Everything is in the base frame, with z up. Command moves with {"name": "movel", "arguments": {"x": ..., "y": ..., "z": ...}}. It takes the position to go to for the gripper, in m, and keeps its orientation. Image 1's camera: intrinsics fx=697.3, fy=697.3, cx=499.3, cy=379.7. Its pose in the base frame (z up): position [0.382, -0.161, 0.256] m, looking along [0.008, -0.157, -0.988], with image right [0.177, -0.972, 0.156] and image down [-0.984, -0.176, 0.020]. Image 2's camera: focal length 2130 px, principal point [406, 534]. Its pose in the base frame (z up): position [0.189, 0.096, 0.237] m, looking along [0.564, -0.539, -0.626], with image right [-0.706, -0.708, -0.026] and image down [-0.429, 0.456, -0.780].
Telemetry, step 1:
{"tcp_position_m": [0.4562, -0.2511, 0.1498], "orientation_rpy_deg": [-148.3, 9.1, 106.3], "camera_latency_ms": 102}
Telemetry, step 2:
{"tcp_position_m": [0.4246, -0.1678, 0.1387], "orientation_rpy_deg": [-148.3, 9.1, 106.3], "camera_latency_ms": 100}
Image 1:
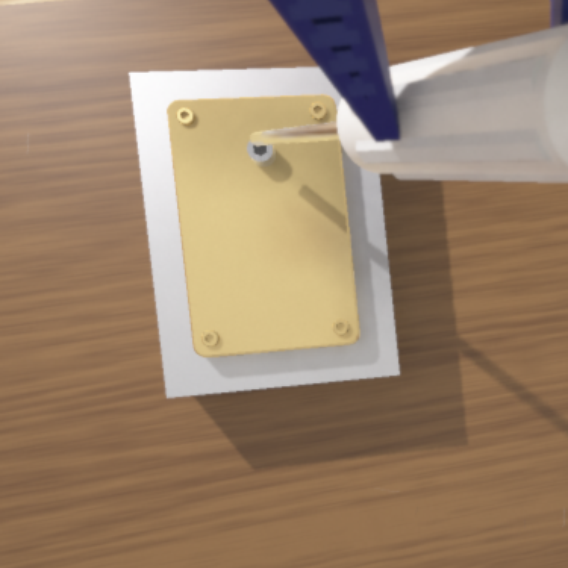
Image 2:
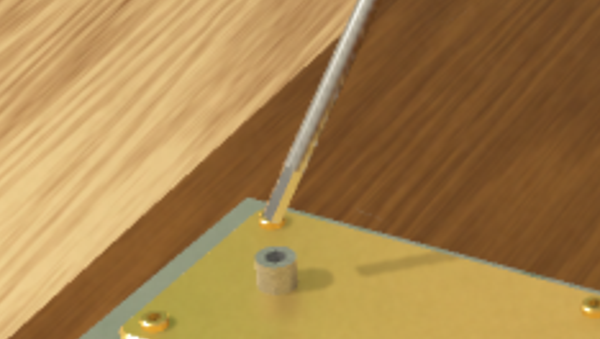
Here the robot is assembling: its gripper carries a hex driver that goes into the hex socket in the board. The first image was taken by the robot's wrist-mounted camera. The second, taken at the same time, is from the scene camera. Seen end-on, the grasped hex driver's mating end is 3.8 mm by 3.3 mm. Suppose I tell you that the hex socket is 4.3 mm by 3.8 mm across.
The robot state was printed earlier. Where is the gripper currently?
[0.4246, -0.1678, 0.1387]
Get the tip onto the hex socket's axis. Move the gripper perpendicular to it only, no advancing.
{"name": "movel", "arguments": {"x": 0.4240, "y": -0.1678, "z": 0.1387}}
